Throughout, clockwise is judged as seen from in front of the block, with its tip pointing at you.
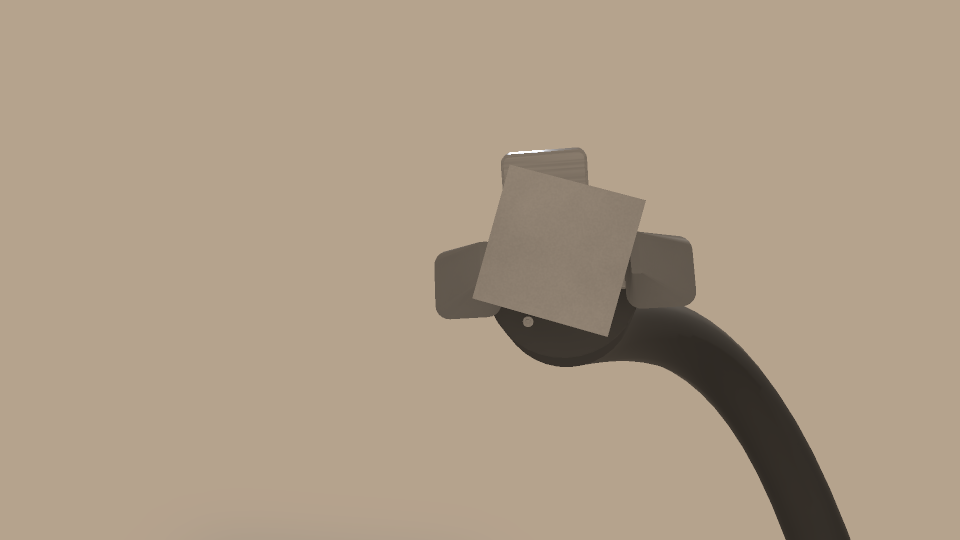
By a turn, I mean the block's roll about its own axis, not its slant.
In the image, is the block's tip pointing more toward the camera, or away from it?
toward
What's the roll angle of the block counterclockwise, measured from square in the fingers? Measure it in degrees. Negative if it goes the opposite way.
-19
